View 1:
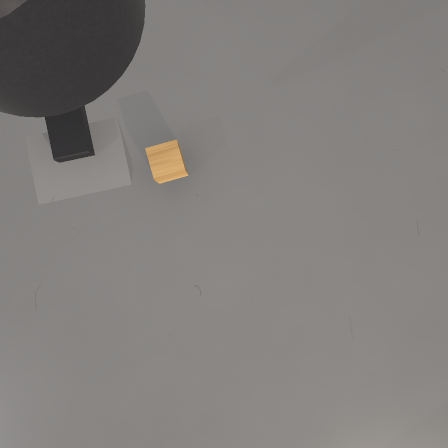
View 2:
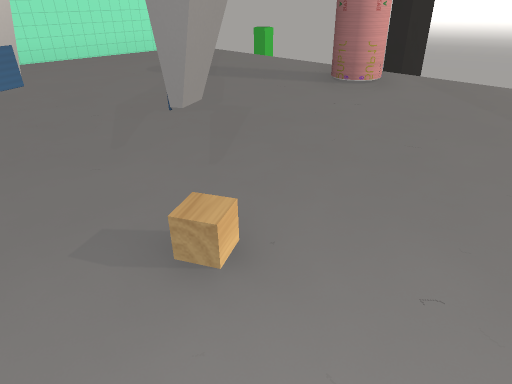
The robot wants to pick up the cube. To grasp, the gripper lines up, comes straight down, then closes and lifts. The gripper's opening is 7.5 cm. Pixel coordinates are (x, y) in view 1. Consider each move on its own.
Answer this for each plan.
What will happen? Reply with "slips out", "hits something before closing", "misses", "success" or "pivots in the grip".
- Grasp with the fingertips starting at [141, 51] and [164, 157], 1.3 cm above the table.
hits something before closing
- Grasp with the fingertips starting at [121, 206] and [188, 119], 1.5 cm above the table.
success
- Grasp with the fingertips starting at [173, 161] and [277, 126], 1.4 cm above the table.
hits something before closing
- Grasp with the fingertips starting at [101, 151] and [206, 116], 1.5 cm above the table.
misses
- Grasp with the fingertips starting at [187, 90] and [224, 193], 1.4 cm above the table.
misses
